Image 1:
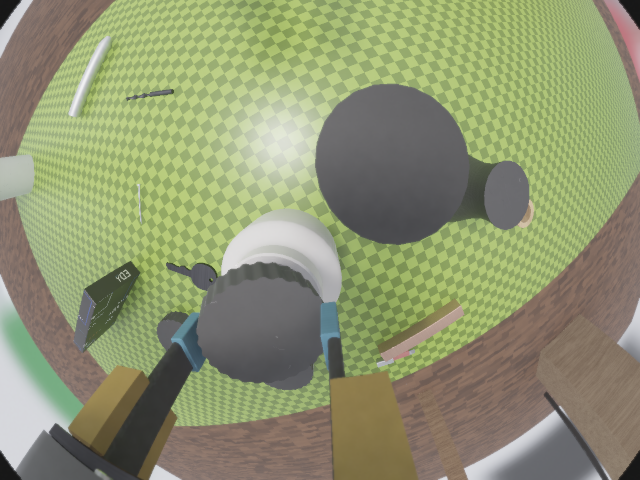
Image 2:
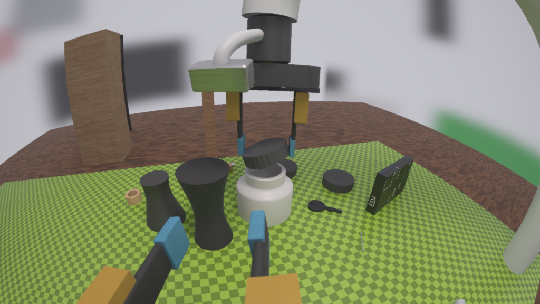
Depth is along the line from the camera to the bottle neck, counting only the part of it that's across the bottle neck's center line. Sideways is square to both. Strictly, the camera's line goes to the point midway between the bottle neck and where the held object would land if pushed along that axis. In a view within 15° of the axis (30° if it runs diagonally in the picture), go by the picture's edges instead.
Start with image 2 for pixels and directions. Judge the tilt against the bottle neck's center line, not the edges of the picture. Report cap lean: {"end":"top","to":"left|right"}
{"end":"top","to":"left"}
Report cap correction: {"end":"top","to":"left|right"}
{"end":"top","to":"right"}
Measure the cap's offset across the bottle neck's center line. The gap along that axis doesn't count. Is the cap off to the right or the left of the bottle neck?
It's off to the right.
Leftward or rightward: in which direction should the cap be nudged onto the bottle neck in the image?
Leftward
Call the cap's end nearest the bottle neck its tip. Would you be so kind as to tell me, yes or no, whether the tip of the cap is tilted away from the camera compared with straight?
No
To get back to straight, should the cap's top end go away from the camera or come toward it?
Toward
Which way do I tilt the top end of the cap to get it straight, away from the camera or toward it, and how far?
Toward the camera, 4 degrees
